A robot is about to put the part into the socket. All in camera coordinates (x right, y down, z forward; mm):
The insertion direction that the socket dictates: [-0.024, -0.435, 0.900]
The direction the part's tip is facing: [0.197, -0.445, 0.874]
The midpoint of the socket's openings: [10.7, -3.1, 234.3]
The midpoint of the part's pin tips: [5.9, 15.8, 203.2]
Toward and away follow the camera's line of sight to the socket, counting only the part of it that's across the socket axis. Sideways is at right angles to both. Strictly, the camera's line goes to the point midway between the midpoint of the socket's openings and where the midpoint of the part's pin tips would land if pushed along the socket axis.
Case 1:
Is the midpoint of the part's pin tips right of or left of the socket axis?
left
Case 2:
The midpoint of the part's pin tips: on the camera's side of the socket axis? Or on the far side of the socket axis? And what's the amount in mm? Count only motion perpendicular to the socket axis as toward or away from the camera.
2.7 mm to the far side
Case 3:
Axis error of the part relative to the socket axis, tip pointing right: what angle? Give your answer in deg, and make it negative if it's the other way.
13
